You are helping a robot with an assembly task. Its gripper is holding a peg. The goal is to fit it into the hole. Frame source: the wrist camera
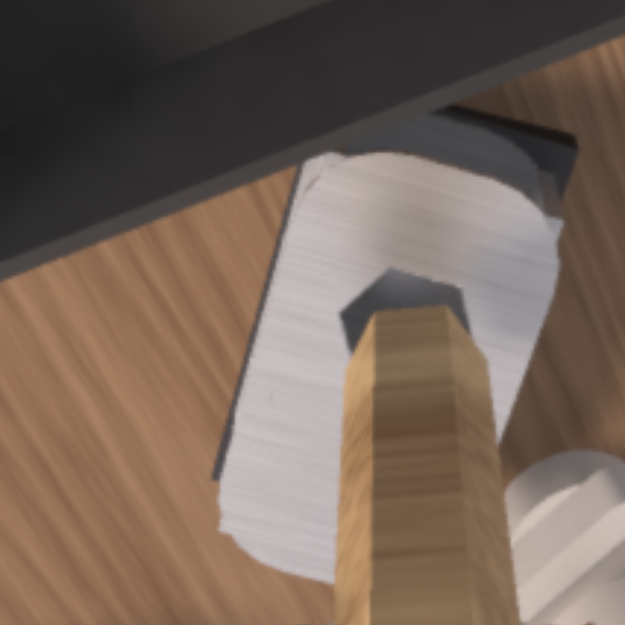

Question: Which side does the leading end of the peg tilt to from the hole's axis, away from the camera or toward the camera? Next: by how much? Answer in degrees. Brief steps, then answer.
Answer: If it were straight, the peg would be seen about 25° from end-on
It's seen about 25° from end-on
Its tail end leans 25 - 25 = 0°
Final answer: 0°
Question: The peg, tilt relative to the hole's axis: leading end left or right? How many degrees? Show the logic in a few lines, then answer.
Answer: Leading end at [416, 365]
50 mm back along its center line: [423, 548]
If it were straight, that would be at [415, 545]
The difference has a component of 7.9 px right
At about 8.57 px/mm, that's 7.9 / 8.57 = 0.9 mm
Its tail end leans asin(0.9 / 50) = 1° that way, so its leading end points left
Final answer: 1° left
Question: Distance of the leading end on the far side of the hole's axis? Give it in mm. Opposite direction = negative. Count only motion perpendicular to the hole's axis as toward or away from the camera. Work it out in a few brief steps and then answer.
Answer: Leading end at [416, 365], hole at [407, 333]
Gap along the axis ≈ 21.3 mm
Pushed straight in, it lands at [416, 306]
Its miss has a component of 26.5 px toward the camera
Scale that way ≈ 5.95 px/mm
Offset = 26.5 / 5.95 = 4.5 mm
Final answer: -4.5
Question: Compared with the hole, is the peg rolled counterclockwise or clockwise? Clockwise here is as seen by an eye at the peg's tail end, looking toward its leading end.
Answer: counterclockwise
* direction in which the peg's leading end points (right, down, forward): [-0.04, -0.49, 0.87]
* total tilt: 1°
